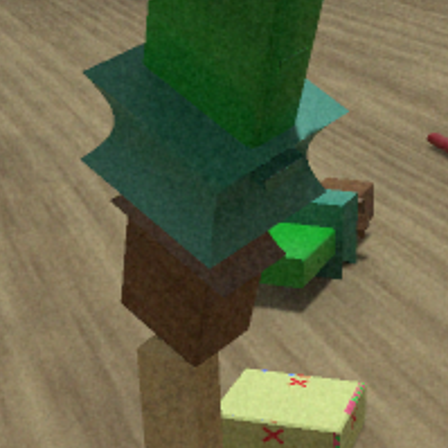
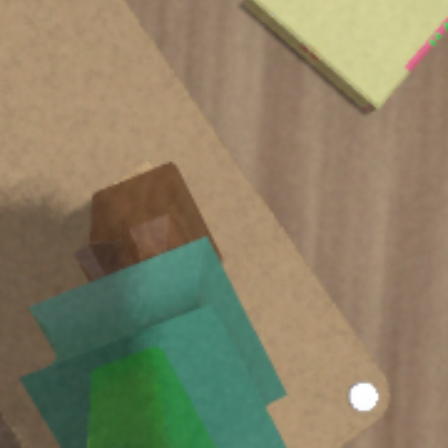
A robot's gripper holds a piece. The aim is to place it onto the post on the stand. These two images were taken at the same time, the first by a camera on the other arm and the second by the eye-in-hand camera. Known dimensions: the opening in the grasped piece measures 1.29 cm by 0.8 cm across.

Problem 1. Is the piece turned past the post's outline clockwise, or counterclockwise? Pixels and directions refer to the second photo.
clockwise
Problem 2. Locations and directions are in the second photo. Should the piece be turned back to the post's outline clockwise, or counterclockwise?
counterclockwise
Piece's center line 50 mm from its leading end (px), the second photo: (161, 435)
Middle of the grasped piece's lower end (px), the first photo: (185, 315)
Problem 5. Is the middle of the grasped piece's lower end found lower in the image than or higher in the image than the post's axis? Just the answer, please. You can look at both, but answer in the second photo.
Lower
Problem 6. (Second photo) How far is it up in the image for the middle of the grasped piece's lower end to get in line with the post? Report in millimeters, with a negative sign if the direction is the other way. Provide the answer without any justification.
2.9
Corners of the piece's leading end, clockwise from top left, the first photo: (118, 302), (176, 265), (251, 328), (194, 369)
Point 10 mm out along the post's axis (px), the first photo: (173, 284)
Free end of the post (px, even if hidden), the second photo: (151, 207)
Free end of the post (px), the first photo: (176, 338)
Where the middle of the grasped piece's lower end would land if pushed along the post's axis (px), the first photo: (187, 344)
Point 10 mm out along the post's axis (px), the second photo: (153, 206)
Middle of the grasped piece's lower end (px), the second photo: (157, 226)
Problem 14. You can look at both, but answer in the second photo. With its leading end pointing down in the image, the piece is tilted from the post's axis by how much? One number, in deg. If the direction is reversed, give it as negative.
-29.4
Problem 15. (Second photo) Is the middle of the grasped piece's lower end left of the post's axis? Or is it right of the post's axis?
Right
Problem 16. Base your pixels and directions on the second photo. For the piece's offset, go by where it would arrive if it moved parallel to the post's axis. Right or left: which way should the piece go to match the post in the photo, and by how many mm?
Left, 0.8 mm
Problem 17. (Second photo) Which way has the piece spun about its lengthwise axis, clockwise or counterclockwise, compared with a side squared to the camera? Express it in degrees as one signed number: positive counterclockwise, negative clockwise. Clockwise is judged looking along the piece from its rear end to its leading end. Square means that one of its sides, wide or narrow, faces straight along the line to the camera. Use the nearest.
23.7
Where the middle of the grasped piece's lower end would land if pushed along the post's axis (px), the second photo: (156, 226)
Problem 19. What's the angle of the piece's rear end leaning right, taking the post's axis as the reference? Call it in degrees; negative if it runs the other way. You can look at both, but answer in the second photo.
-1.3
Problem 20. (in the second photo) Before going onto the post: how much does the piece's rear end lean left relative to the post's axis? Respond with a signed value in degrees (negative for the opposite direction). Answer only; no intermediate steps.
1.3
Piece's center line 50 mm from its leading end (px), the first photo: (221, 80)
